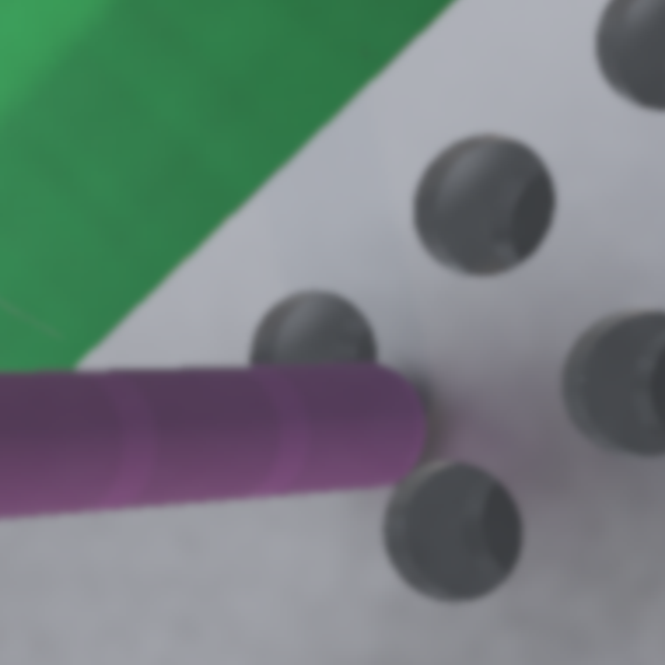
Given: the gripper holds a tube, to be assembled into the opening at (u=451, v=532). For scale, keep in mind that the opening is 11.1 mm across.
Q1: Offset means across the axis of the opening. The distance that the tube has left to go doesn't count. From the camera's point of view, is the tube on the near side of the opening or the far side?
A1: The far side.

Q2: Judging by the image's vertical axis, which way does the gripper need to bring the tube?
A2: Down

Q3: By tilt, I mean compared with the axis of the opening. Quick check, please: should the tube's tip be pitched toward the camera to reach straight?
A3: No
